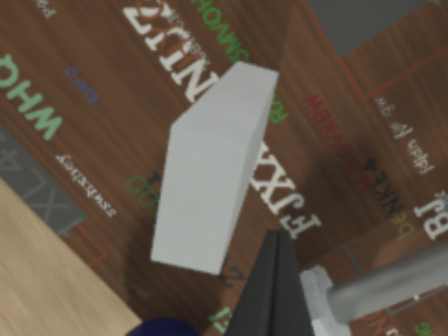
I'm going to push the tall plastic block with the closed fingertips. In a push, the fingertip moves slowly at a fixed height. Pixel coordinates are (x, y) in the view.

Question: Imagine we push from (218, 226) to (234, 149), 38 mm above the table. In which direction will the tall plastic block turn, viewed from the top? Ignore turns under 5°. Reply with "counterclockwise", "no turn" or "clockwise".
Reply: no turn
